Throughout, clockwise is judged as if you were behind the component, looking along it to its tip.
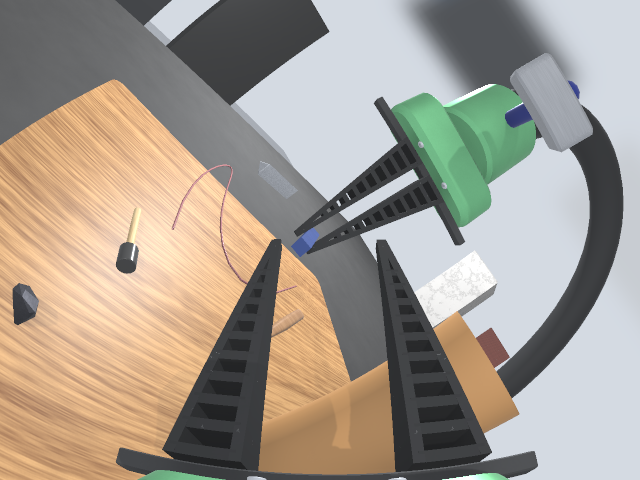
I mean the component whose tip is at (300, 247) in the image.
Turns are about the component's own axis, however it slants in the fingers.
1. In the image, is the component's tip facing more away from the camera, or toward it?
toward
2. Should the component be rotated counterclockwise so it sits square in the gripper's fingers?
yes
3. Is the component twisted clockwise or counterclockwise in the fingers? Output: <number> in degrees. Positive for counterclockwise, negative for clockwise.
-9
